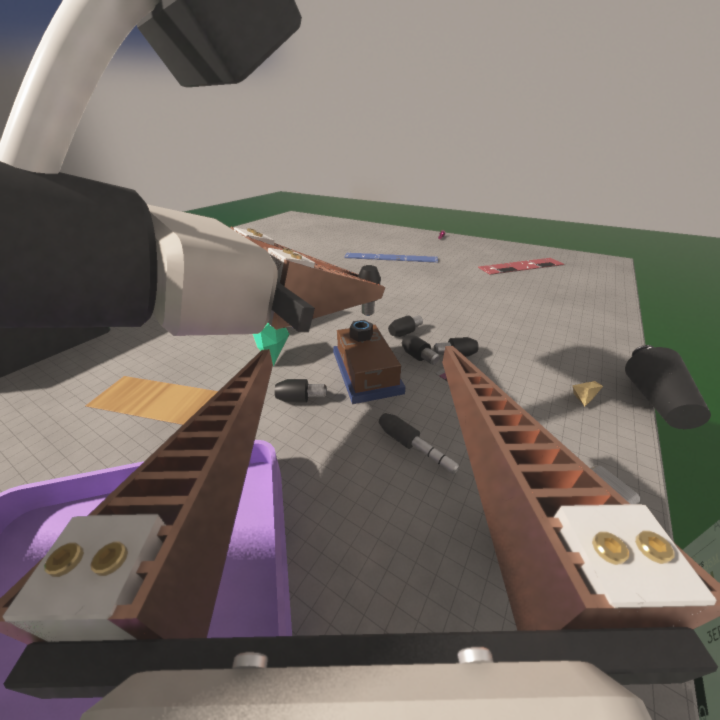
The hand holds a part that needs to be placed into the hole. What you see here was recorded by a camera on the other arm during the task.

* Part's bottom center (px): (367, 313)
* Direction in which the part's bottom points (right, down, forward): [-0.01, 0.80, 0.61]
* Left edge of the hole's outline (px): (354, 325)
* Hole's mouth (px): (361, 325)

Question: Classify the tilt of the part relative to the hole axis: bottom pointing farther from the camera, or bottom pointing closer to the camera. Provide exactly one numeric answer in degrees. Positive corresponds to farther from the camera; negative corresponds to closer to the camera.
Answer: 1
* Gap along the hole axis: 11.2 mm
